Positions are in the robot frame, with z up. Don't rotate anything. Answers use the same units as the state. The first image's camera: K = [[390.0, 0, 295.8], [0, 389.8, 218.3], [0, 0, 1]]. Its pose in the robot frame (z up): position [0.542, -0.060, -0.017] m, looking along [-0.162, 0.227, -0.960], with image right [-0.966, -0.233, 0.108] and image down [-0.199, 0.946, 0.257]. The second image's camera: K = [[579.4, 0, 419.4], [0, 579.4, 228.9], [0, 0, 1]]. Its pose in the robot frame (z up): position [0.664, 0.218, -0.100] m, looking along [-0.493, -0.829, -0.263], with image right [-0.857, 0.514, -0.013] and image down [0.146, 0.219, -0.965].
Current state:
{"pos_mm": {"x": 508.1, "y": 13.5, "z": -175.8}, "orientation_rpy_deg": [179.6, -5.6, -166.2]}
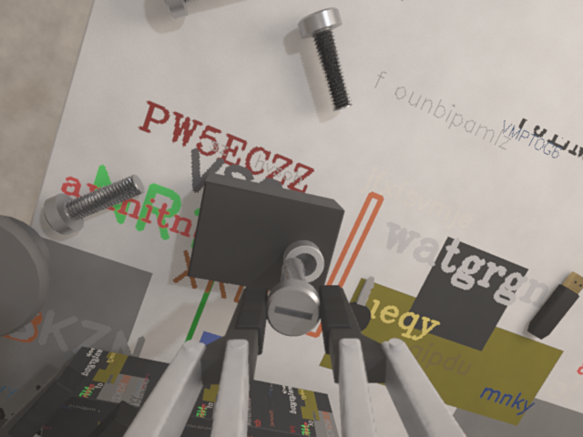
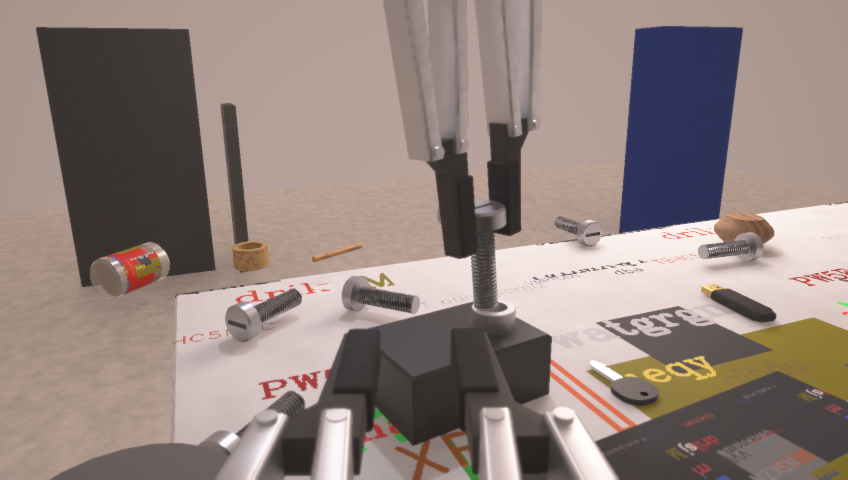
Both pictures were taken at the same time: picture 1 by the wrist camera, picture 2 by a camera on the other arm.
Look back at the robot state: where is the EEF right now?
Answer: {"x": 508.1, "y": 13.5, "z": -175.8}

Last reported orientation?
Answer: [179.6, -5.6, -166.2]

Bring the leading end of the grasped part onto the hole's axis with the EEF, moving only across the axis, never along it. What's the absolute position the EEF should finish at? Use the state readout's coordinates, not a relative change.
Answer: {"x": 502.0, "y": 11.9, "z": -175.8}
